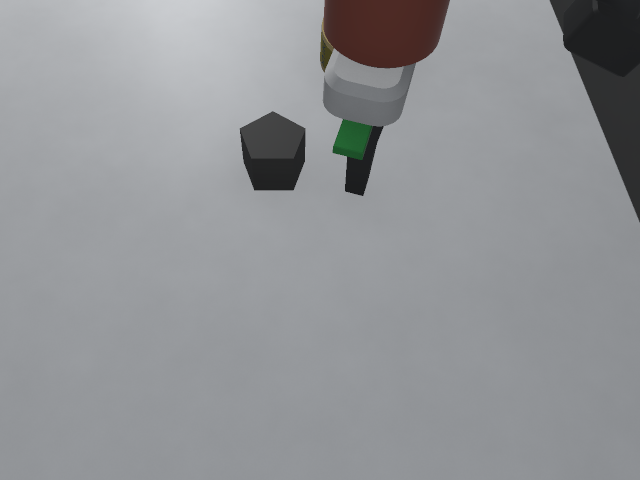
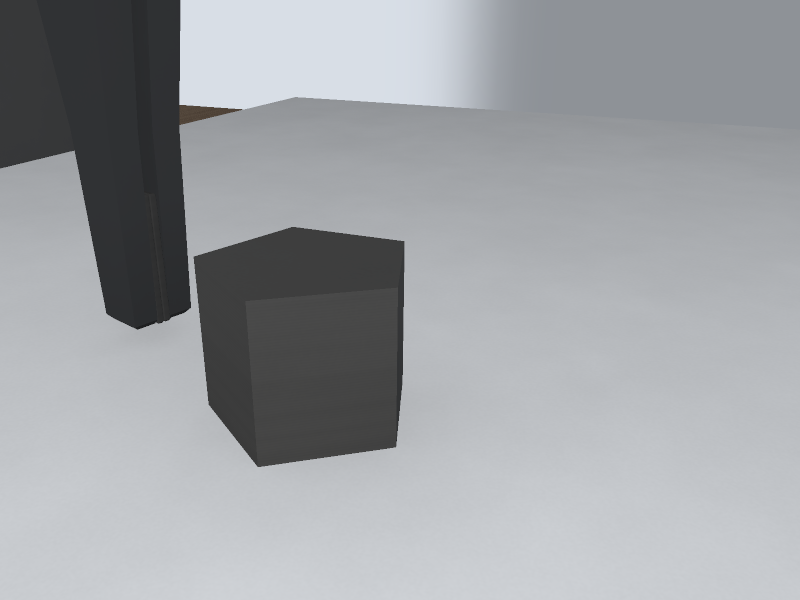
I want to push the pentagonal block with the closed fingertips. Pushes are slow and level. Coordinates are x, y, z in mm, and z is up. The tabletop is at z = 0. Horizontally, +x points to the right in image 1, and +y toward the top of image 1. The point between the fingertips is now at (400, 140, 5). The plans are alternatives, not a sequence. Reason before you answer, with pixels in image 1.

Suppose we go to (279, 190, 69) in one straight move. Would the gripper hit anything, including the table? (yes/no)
Path of the gripper's tip: (356, 185) to (188, 67)
Height above the table: 5 mm to 69 mm
After 43 mm, a finger hits the pentagonal block at (299, 143).
Answer: yes

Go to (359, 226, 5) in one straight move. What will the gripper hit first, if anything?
Path of the gripper's tip: (356, 185) to (303, 101)
Height above the table: 5 mm to 5 mm
Nothing is in the way.
Answer: Nothing

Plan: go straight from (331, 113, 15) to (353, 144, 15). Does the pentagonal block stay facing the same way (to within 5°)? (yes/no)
Center of mass: (273, 153)
Path: (261, 205) to (293, 170)
Looking along the push, its line passes 20 mm right of the center of mass.
Pushing on the right turns it counterclockwise.
Answer: no
